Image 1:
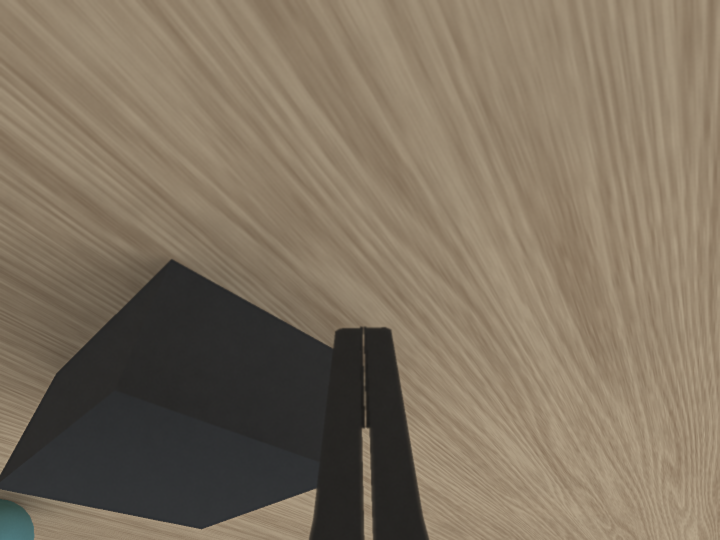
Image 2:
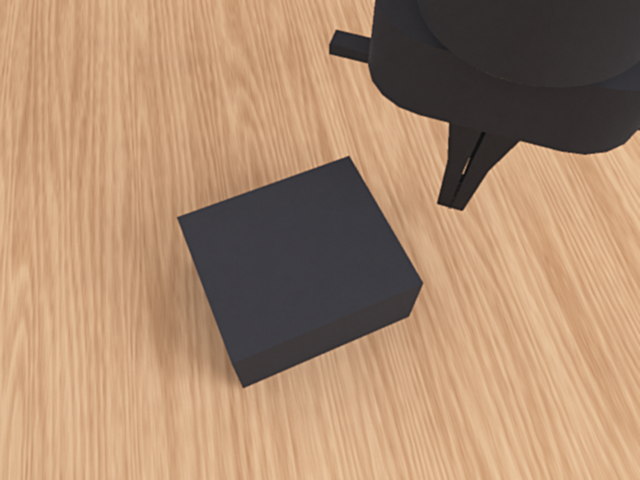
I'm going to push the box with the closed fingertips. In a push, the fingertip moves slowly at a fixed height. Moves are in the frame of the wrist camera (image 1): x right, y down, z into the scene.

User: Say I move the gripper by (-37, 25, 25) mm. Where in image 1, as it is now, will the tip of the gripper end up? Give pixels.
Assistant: (242, 402)

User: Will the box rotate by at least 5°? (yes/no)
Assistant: no

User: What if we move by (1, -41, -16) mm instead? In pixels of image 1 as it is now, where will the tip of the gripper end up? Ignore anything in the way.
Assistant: (366, 151)

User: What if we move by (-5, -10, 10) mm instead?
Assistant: (343, 292)

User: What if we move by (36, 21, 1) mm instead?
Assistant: (505, 415)
